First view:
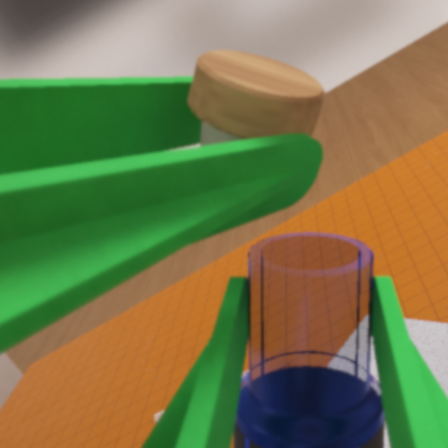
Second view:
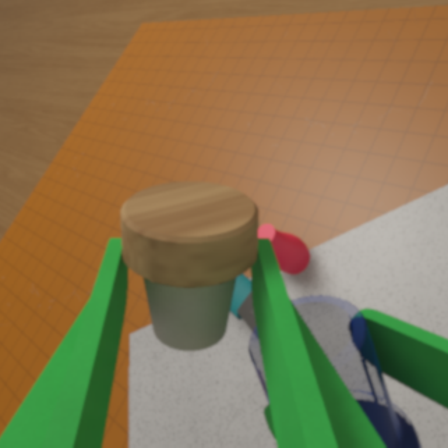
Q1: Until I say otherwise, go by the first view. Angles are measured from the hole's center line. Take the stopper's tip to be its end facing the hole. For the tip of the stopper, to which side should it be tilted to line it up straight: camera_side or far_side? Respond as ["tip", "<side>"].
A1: ["tip", "camera_side"]
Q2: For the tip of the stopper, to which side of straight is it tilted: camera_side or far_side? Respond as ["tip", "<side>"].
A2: ["tip", "far_side"]
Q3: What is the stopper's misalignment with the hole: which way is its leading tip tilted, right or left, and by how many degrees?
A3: Left, 15 degrees
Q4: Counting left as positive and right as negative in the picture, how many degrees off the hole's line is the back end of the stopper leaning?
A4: -15°
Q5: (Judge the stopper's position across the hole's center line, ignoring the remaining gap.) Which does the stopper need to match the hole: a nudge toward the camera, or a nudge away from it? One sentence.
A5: It needs a nudge toward the camera.
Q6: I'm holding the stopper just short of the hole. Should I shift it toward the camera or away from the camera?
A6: I should shift it toward the camera.
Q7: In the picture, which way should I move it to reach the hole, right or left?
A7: right
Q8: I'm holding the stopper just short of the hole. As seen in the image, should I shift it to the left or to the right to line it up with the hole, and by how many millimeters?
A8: To the right, 21 mm
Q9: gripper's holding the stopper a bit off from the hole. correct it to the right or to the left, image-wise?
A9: to the right
